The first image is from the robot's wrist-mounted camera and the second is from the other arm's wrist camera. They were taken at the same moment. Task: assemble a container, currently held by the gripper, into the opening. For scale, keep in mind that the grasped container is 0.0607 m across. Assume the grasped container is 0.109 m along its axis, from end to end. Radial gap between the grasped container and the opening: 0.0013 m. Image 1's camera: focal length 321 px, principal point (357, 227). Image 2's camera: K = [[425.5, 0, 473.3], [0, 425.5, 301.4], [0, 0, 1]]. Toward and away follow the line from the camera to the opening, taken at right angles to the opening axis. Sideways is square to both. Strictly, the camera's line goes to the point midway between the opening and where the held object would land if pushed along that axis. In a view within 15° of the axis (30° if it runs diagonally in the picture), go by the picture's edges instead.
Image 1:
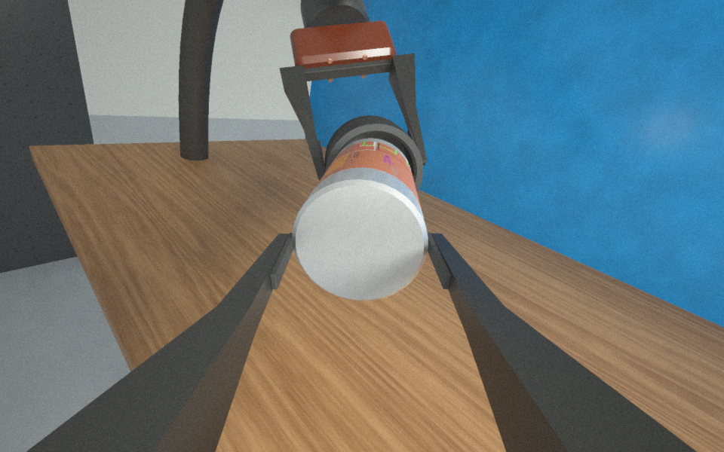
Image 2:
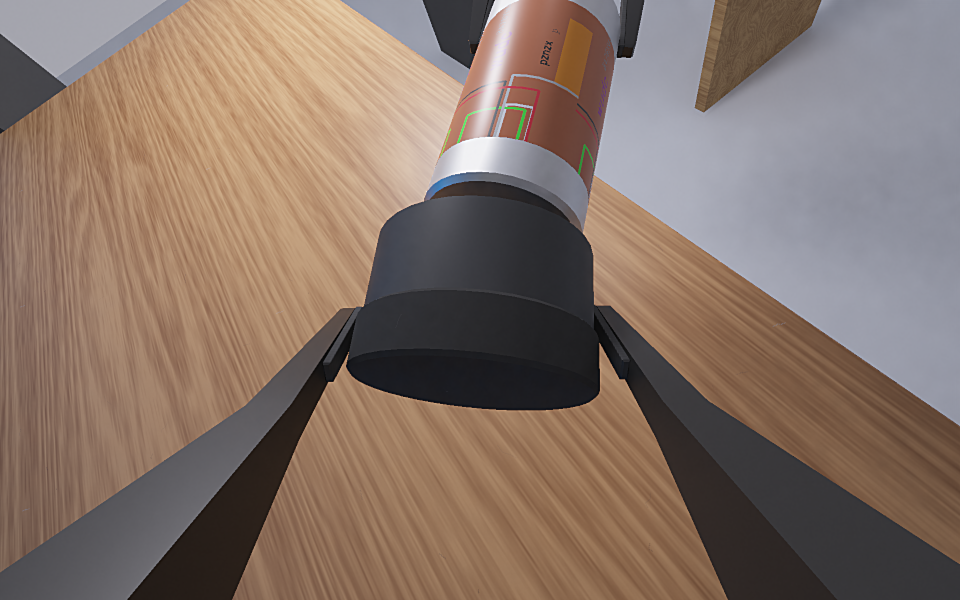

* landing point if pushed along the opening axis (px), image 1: (368, 174)
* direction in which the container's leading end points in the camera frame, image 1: [0.09, -0.41, 0.91]
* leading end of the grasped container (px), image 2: (499, 230)
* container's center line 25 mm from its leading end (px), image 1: (368, 189)
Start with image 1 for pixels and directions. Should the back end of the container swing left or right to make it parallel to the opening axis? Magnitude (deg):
8° right
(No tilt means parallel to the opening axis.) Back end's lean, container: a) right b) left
b
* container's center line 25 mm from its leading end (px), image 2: (513, 177)
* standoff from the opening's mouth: 13 mm
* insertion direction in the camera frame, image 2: [-0.10, 0.92, -0.38]
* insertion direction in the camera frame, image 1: [-0.07, -0.42, 0.91]
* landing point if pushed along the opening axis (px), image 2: (496, 260)
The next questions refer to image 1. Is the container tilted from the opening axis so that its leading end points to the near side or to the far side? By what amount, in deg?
4° to the far side
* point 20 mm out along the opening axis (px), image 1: (378, 182)
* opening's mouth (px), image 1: (374, 174)
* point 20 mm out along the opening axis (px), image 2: (488, 214)
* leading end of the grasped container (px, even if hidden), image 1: (370, 179)
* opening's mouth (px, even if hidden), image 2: (484, 260)
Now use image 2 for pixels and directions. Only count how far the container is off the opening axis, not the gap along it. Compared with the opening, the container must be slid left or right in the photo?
Left
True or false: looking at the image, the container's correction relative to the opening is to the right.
False
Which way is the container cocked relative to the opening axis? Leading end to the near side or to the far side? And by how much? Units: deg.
1° to the far side
